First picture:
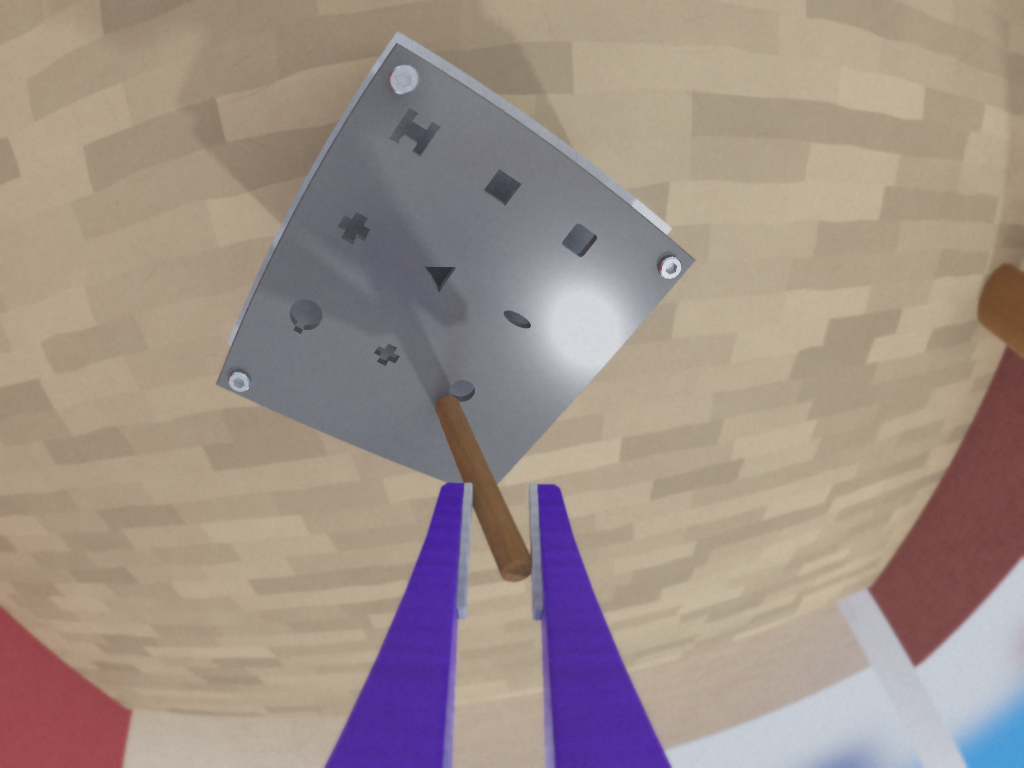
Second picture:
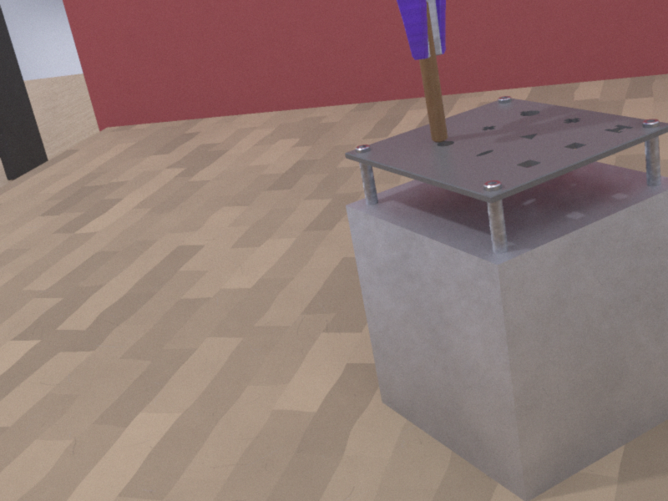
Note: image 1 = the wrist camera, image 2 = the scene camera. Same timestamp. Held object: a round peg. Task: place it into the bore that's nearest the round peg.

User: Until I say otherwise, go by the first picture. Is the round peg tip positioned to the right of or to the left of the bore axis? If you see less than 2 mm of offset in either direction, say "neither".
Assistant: Left

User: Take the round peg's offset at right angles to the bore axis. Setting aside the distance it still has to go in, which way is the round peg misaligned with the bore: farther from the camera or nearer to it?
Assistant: Farther

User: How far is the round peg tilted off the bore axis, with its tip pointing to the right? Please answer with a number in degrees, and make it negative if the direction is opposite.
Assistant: -9.6

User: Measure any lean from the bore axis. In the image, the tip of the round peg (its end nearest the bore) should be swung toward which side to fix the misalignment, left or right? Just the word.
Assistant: right

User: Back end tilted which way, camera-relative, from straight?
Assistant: Toward the camera.

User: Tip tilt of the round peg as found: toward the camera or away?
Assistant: As found, the tip is tilted 2.3° away from the camera.
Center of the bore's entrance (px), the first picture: (462, 391)
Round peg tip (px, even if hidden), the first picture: (446, 405)
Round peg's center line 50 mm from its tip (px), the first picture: (509, 551)
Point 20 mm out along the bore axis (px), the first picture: (470, 443)
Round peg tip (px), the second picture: (439, 139)
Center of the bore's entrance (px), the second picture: (445, 143)
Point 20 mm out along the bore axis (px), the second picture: (438, 93)
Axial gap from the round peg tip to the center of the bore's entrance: 0.6 mm
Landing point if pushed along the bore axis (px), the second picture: (440, 140)
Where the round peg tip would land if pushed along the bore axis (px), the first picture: (446, 403)

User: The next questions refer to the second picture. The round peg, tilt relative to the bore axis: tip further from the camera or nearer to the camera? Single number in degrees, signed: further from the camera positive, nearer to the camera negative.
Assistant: +9.8

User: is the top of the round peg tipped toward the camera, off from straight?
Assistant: yes
